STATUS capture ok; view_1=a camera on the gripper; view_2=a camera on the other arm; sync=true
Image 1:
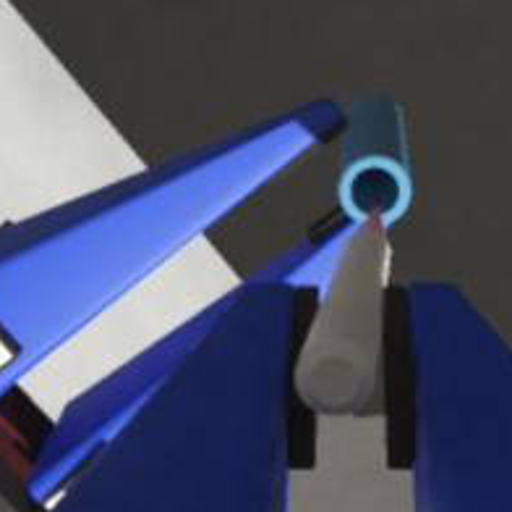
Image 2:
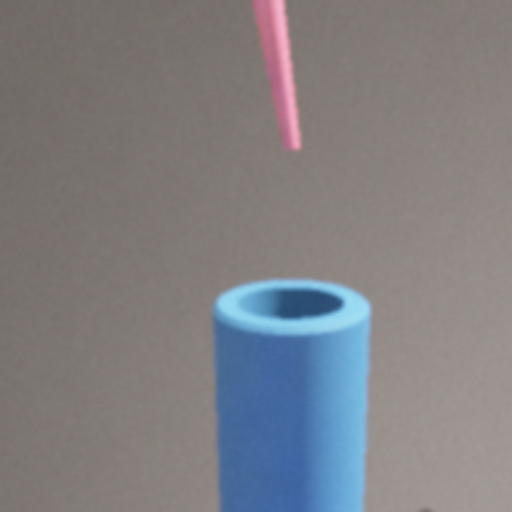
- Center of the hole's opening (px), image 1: (374, 191)
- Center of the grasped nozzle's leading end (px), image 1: (377, 210)
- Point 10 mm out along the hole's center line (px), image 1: (375, 210)
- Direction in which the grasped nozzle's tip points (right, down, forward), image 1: [0.05, -0.18, 0.98]
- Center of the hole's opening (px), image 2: (291, 302)
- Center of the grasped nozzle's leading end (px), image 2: (291, 148)
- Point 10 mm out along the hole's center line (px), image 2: (291, 157)
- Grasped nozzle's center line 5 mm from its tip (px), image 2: (278, 68)
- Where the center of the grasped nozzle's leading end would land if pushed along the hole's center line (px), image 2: (291, 301)
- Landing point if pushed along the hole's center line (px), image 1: (376, 190)

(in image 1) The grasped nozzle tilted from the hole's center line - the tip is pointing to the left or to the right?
Right

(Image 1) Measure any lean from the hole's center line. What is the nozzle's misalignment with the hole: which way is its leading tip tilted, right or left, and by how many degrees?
Right, 2 degrees

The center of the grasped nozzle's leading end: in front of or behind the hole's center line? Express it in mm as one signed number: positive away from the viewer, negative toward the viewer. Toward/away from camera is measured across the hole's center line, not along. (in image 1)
0

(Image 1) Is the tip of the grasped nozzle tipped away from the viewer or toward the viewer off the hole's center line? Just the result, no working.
Away

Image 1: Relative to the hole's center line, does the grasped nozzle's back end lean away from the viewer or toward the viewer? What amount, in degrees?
Toward, 11 deg
